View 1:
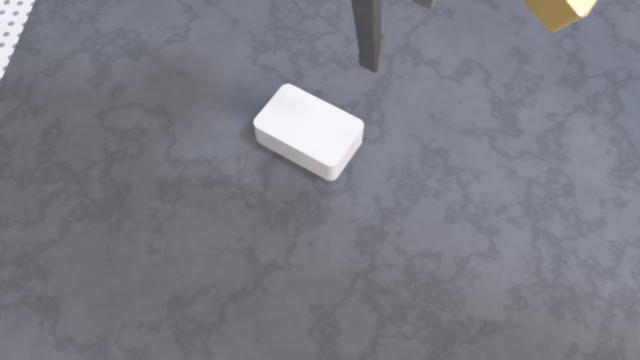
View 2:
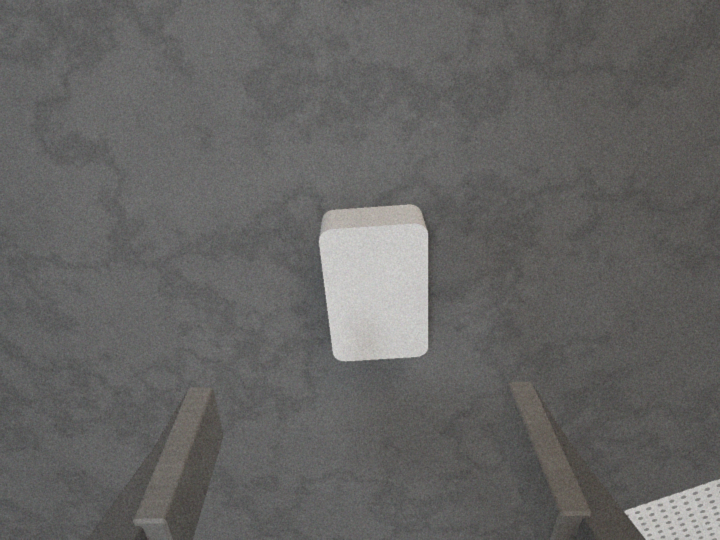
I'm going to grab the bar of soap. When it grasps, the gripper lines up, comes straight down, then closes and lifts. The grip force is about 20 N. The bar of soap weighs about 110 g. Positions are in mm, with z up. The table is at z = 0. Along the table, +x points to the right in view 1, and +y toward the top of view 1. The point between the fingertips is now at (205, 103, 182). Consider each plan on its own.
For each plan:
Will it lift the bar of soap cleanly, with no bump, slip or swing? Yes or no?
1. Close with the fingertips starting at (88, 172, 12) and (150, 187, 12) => No
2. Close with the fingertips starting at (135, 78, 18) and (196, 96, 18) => No
